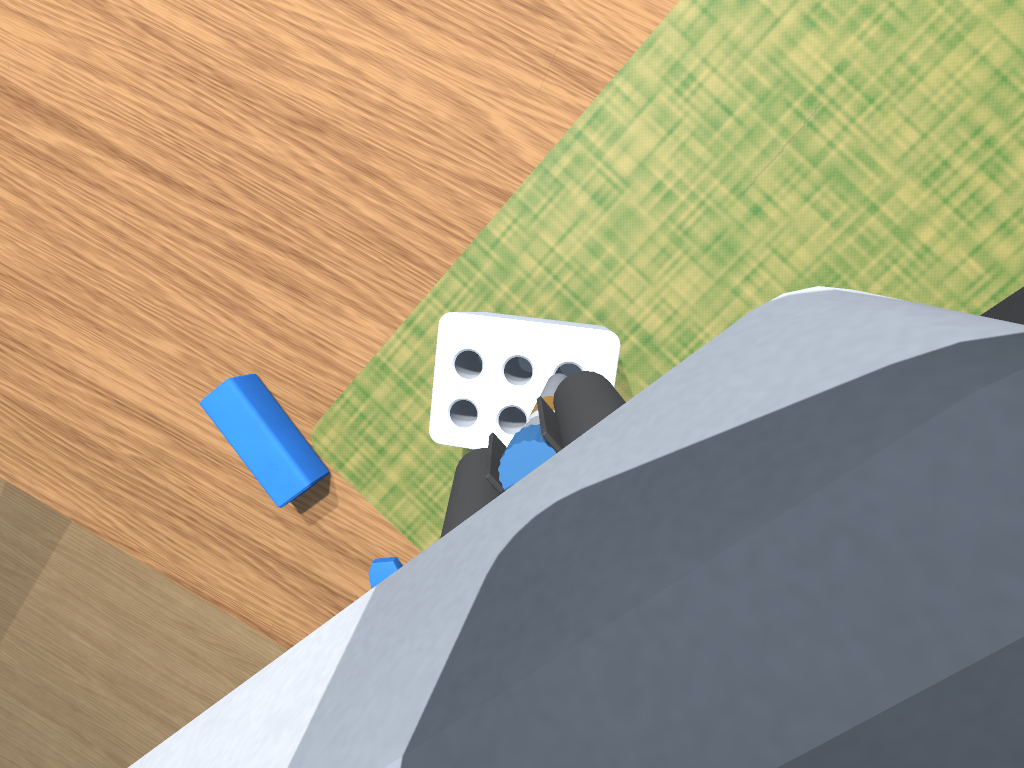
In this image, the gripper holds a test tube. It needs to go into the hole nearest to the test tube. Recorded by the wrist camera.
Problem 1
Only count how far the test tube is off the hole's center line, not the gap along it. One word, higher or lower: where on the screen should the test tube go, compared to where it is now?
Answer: higher
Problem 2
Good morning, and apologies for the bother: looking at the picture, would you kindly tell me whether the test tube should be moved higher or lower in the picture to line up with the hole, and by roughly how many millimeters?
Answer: Higher, by 1.9 mm
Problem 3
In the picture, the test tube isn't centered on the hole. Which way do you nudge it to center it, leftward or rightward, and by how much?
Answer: Rightward, 3.4 mm
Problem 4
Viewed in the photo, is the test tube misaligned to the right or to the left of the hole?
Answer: Left
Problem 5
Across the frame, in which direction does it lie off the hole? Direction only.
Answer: left
